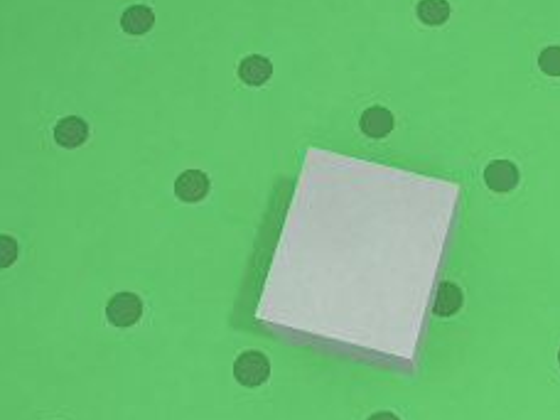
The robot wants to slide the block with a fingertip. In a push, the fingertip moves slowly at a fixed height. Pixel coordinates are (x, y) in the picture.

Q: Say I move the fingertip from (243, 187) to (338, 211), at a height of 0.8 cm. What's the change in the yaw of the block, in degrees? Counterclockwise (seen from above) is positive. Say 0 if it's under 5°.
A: -24

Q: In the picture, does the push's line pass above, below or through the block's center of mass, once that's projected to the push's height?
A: Above it

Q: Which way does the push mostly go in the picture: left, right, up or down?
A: right
